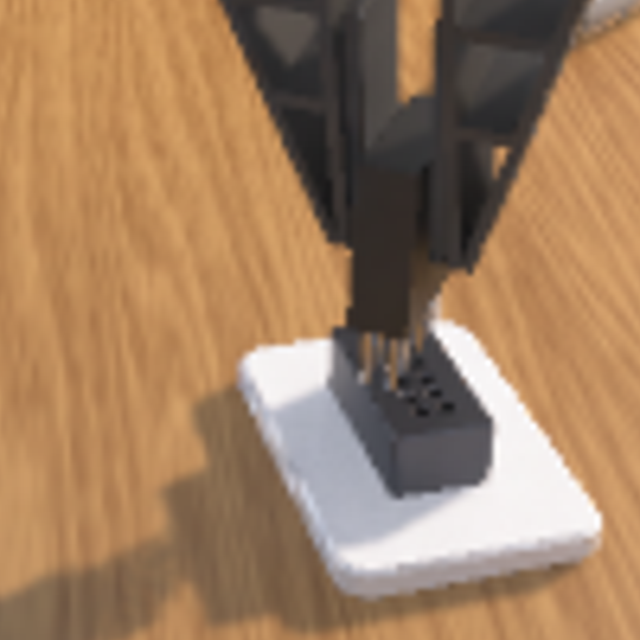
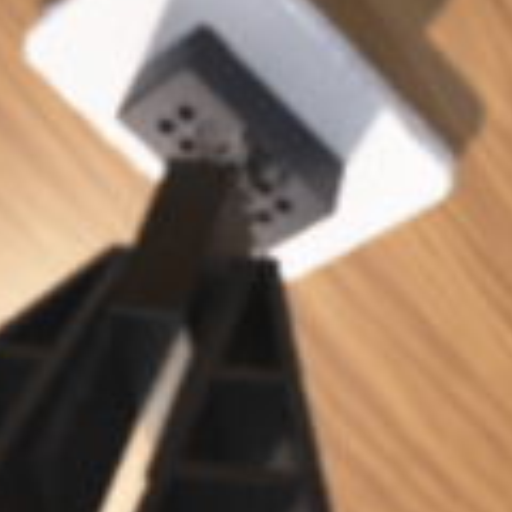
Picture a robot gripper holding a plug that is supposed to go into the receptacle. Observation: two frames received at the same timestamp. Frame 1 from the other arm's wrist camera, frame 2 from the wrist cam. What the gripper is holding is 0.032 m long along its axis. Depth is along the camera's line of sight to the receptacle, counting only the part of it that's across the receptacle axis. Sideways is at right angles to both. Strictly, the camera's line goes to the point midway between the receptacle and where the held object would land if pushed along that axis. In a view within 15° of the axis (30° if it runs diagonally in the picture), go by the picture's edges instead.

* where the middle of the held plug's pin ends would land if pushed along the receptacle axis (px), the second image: [237, 166]
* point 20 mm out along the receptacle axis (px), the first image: [418, 240]

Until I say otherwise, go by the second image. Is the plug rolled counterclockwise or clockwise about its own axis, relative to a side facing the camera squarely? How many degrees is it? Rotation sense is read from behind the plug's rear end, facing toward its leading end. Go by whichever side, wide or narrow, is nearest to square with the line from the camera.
21.0° counterclockwise
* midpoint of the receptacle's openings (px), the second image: [225, 167]
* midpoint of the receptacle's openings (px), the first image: [409, 372]

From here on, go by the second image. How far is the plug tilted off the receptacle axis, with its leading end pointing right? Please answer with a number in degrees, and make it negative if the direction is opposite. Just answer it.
0.8

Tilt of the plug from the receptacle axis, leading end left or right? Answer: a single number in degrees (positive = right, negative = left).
0.8

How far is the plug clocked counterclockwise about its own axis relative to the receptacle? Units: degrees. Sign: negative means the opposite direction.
-38.3

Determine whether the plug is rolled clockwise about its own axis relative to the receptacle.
yes

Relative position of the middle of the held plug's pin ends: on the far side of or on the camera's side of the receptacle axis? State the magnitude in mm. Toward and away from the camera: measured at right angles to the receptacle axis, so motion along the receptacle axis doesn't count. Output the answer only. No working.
1 mm to the camera's side
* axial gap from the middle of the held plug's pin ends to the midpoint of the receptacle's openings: 3 mm
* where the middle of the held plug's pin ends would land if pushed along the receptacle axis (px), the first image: [398, 370]
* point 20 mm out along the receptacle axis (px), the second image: [187, 282]
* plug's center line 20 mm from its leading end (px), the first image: [410, 216]
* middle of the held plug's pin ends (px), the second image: [231, 184]
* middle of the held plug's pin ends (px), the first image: [399, 349]
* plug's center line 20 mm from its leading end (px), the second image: [191, 303]
